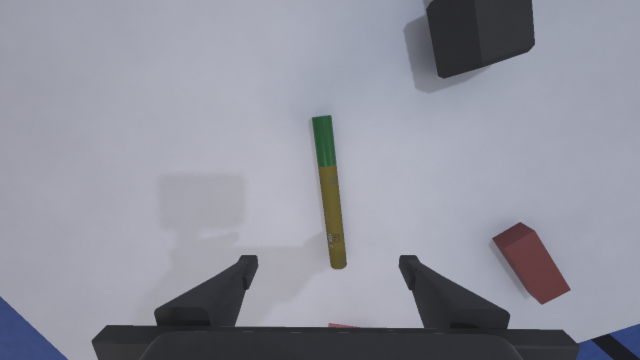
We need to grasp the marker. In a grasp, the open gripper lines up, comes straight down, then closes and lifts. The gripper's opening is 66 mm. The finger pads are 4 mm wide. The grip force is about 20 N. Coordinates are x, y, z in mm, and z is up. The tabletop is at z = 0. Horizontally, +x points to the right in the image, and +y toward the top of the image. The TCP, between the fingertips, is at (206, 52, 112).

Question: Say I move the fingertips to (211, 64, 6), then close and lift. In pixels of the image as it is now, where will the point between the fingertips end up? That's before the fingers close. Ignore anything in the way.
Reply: (333, 174)

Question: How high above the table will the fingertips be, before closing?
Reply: 6 mm

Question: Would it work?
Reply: Yes

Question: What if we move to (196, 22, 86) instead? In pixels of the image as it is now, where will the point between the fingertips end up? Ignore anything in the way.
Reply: (310, 276)

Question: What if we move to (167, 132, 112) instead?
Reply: (224, 77)
